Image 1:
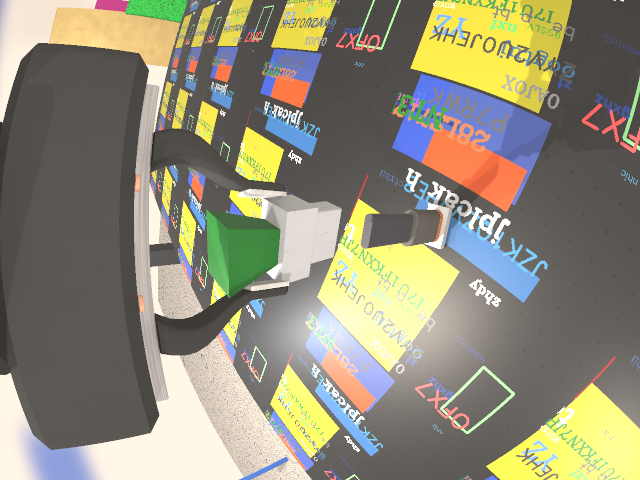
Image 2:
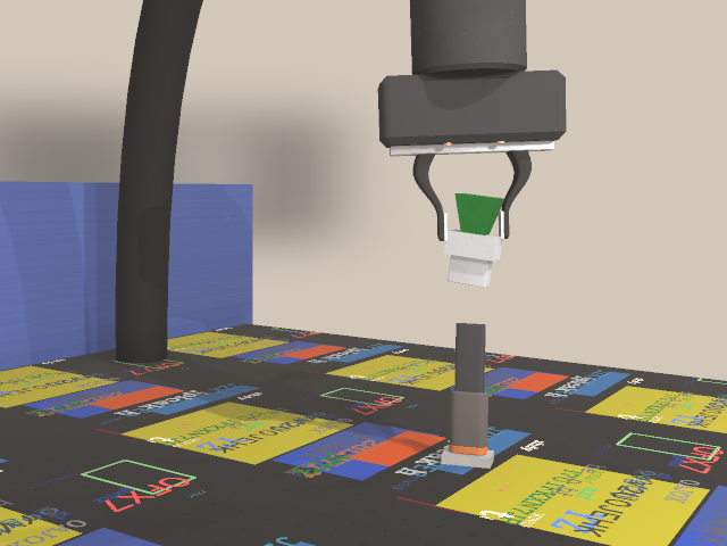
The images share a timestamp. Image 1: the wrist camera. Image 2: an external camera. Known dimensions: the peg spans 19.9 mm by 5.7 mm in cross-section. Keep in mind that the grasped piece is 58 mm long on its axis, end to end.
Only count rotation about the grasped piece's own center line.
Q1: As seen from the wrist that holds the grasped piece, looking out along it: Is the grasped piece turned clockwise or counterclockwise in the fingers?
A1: clockwise
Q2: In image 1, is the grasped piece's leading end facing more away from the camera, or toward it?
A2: away
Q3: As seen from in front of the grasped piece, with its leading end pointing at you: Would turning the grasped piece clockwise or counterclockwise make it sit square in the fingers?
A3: clockwise
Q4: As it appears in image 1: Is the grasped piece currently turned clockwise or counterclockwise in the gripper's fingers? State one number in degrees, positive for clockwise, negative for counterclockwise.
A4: +24.3
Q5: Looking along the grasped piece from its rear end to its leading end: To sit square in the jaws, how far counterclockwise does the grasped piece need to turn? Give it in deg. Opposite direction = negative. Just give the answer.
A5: +24.3
